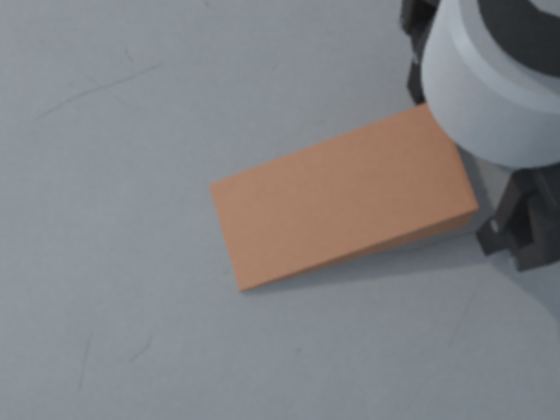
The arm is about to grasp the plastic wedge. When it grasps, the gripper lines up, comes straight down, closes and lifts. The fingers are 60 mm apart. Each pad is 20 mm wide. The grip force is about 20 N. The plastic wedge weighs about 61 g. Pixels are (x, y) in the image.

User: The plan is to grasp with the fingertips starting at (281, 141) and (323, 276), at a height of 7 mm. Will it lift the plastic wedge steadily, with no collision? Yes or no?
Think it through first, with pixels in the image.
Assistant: Way in: clear.
The fingers overlap it by 7 mm from their tips.
Width at the pads: 46 mm
Once gripped, the pads press on it head-on.
Weight: about 61 g
Center of mass: (367, 191), 27 mm horizontally from the middle of where it's gripped
The pads can hold that.
Answer: Yes
